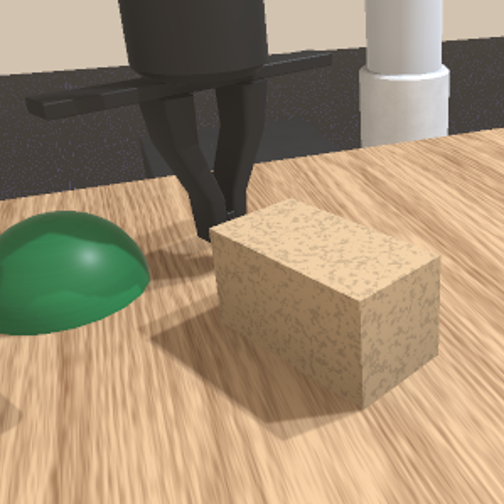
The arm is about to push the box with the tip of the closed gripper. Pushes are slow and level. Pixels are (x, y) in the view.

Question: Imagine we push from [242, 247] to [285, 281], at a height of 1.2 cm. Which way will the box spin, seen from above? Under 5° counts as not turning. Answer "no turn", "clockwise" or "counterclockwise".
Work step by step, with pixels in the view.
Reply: In the view, it goes mostly right.
The center of mass is at [322, 291]. Projected to the push's height, it's at [323, 310].
The push's line passes through the center of mass.
Pushing right, through the center of mass, slides it with almost no turn.
Answer: no turn
